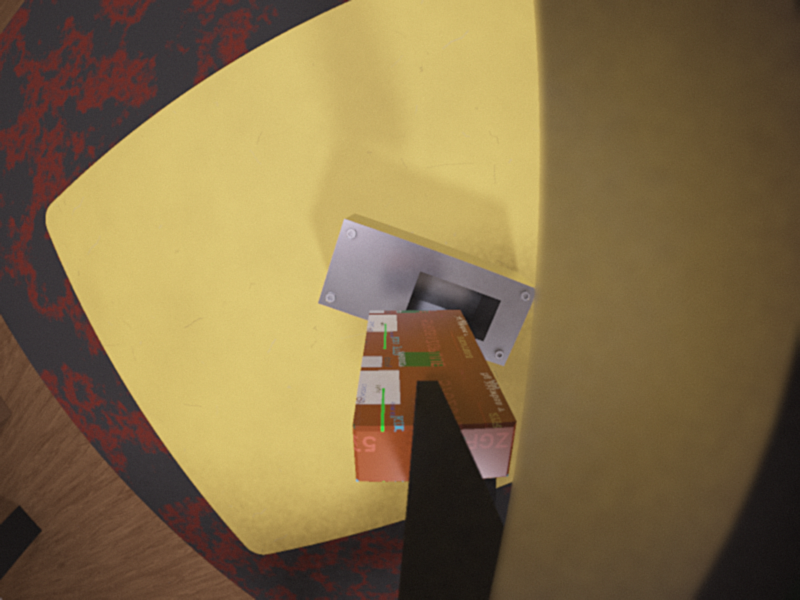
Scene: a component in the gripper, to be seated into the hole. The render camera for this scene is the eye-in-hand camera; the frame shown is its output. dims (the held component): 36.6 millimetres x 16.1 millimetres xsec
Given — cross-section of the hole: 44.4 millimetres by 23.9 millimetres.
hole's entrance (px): (453, 307)
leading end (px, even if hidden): (414, 328)
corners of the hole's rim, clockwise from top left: (420, 271), (501, 300), (483, 341), (403, 314)
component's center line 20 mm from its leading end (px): (417, 346)
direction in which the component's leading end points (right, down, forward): [-0.02, -0.29, 0.96]
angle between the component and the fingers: 3 degrees
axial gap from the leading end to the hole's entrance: 41.8 mm
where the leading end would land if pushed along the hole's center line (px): (413, 301)

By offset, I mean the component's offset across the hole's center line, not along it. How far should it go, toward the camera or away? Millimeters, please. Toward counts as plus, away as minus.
-7.7 mm

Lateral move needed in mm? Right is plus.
18.9 mm

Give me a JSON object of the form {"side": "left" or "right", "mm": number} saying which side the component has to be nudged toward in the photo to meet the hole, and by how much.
{"side": "right", "mm": 18.9}

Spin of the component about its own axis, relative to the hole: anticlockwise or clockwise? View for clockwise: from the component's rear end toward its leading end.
anticlockwise

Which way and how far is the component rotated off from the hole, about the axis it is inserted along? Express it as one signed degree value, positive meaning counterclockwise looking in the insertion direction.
+19°
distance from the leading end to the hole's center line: 20.4 mm
